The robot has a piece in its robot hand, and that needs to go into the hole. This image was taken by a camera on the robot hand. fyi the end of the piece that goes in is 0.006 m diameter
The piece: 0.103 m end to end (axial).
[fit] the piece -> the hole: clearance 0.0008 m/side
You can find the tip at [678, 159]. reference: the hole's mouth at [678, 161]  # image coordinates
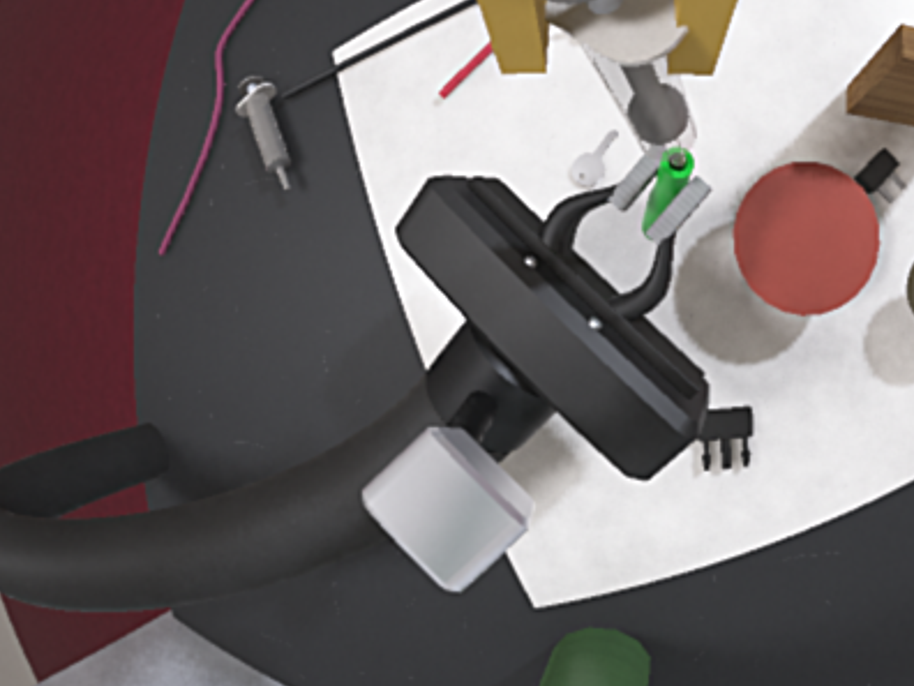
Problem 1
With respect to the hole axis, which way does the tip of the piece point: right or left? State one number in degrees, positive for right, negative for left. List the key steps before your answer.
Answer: Tip at [678, 159]
50 mm back along its center line: [647, 88]
If it were straight, that would be at [701, 86]
The difference has a component of 52.0 px left
At about 3.73 px/mm, that's 52.0 / 3.73 = 13.9 mm
Its tail end leans asin(13.9 / 50) = 16° that way, so its tip points right
Answer: 16
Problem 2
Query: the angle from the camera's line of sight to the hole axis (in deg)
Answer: 24 degrees
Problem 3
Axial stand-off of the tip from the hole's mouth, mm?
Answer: 5.2 mm
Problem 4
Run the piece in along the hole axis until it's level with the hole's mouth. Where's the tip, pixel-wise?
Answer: [676, 165]
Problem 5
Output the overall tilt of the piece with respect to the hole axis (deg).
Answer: 17 degrees
